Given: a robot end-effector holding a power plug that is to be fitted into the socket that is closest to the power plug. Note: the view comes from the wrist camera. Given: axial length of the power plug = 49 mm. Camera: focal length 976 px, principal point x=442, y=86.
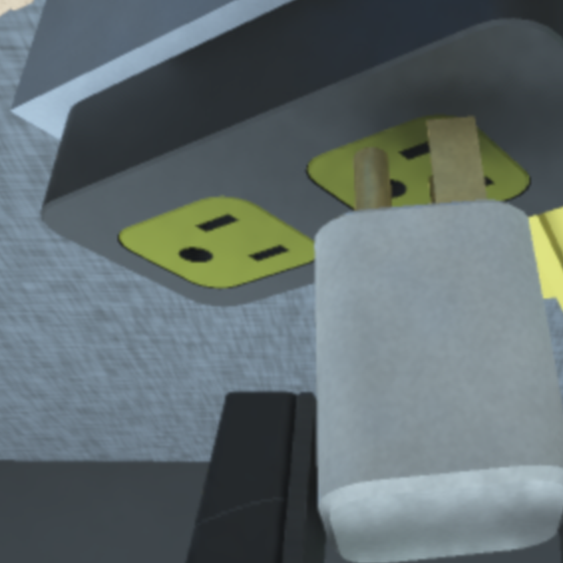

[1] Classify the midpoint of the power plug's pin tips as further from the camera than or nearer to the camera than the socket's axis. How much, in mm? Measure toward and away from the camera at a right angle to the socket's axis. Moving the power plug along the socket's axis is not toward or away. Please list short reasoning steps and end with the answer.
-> Tip at x=413, y=151, socket at x=419, y=178
Gap along the axis ≈ 4.5 mm
Pushed straight in, it lands at x=413, y=124
Its miss has a component of 52.8 px nearer to the camera
Scale that way ≈ 3.73 px/mm
Offset = 52.8 / 3.73 = 14.2 mm
Answer: nearer, 14.2 mm
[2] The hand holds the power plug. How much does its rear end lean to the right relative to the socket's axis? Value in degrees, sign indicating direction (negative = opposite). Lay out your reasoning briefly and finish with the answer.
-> Tip at x=413, y=151
30 mm back along its center line: x=433, y=355
If it were straight, that would be at x=408, y=363
The difference has a component of 24.0 px to the right
At about 8.46 px/mm, that's 24.0 / 8.46 = 2.8 mm
Its rear end leans asin(2.8 / 30) = 5° that way, so its tip points to the left
Answer: +5
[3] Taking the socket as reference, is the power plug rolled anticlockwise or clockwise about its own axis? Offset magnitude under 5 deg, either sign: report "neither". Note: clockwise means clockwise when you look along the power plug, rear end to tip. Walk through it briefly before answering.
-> Across its tip, its midline runs from x=353, y=156 to x=472, y=146
Matched to the socket, that would run from x=365, y=174 to x=463, y=127
So it's rolled about 33° clockwise
Answer: clockwise
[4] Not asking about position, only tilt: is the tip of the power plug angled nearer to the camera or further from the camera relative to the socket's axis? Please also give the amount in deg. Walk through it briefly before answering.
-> If it were straight, the power plug would be seen about 57° from end-on
It's seen about 53° from end-on
Its rear end leans 57 - 53 = 4° nearer to the camera, so its tip points further from the camera
Answer: further, 4 deg
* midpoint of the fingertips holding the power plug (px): x=442, y=421
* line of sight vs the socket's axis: 59 deg
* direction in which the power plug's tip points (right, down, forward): [-0.10, -0.76, 0.65]
